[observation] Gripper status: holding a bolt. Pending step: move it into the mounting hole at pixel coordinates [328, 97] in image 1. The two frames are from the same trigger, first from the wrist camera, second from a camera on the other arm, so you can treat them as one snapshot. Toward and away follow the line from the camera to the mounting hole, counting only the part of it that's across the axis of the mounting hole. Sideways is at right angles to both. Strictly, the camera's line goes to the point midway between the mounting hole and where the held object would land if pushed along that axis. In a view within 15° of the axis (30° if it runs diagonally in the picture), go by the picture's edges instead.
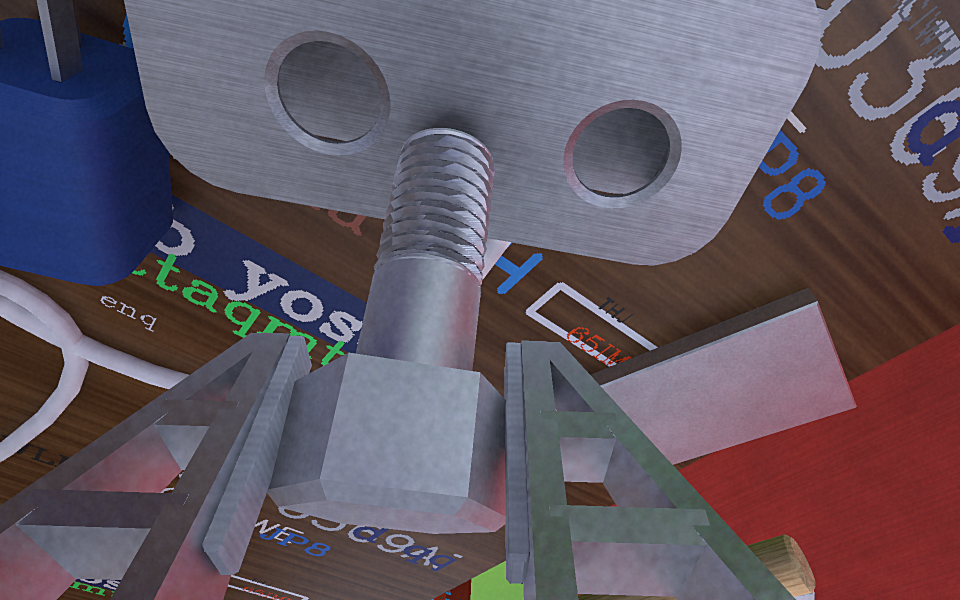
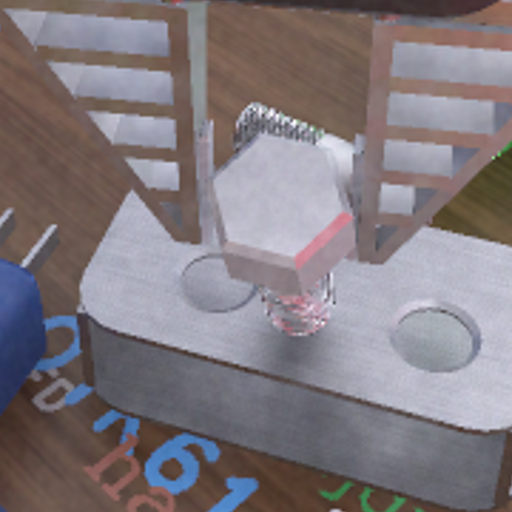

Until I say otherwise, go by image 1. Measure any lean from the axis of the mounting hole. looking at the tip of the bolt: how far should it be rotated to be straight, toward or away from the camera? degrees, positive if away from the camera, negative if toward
+20°

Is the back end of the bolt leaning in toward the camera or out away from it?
away
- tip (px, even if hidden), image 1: (447, 161)
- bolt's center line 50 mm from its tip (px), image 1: (396, 472)
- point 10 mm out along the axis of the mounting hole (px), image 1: (311, 122)
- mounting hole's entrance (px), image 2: (216, 278)
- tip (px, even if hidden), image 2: (299, 302)
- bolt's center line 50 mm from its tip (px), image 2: (279, 207)
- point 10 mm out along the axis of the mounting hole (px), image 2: (216, 248)
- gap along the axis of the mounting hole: 4.8 mm
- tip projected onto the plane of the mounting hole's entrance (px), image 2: (298, 316)
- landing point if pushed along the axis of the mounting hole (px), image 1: (449, 148)

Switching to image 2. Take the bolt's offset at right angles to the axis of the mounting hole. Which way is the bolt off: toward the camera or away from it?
Toward the camera, 10.4 mm.

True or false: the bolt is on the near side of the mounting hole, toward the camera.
True
